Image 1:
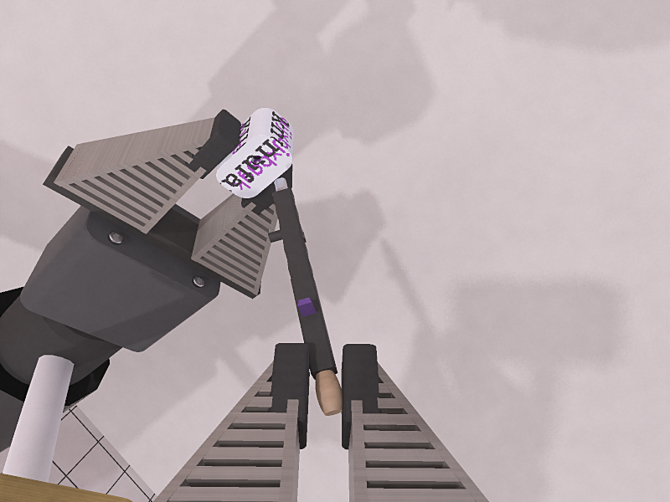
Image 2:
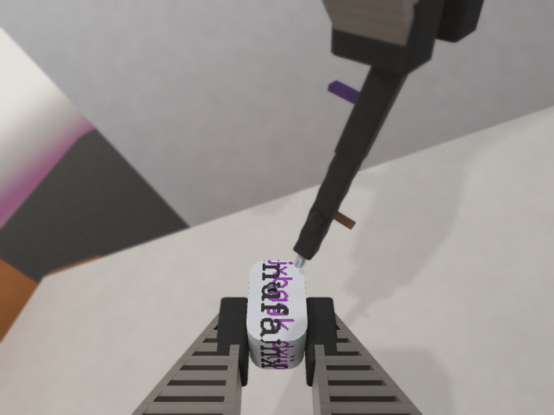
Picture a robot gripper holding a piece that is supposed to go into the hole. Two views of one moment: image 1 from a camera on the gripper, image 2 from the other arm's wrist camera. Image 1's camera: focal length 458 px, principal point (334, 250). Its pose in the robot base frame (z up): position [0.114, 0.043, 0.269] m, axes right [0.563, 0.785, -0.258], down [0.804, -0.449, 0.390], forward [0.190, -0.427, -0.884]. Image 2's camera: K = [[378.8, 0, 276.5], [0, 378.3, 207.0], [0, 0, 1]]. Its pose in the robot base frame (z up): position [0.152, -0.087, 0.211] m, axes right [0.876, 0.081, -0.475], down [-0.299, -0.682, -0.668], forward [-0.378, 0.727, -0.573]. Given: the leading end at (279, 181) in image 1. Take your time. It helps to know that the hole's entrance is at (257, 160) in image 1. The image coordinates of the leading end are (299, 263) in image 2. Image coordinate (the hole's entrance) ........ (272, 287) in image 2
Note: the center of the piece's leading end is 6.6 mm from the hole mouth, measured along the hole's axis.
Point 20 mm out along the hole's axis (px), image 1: (251, 201)
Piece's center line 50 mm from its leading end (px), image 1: (313, 324)
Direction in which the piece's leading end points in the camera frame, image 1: [-0.23, -0.81, 0.53]
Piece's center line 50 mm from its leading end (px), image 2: (377, 96)
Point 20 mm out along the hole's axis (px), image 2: (271, 239)
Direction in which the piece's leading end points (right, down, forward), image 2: [-0.26, 0.72, 0.64]
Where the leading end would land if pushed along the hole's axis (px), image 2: (298, 278)
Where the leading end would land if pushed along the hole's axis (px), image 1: (280, 168)
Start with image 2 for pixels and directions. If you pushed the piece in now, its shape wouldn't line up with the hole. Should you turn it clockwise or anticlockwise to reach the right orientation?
Turn it anticlockwise.
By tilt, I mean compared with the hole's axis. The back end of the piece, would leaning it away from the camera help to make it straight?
No
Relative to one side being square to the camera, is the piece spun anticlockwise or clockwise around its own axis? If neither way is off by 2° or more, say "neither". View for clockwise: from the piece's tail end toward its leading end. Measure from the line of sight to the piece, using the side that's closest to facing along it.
Clockwise
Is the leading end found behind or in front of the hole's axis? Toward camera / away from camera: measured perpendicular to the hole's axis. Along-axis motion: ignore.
Behind
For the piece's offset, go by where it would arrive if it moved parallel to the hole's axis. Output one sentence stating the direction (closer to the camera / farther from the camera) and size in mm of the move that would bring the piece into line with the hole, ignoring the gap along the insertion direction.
Move it 3 mm closer to the camera.
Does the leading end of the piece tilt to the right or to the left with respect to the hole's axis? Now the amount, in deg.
Left, 15°
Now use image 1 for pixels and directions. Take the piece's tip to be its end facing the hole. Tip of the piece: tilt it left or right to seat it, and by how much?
Right by 13°
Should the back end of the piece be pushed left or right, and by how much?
Left, 13°
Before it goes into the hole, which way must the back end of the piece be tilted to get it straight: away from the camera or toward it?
The back end must be tilted 8° toward the camera.
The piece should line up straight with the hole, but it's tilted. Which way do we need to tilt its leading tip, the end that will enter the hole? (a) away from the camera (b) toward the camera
a
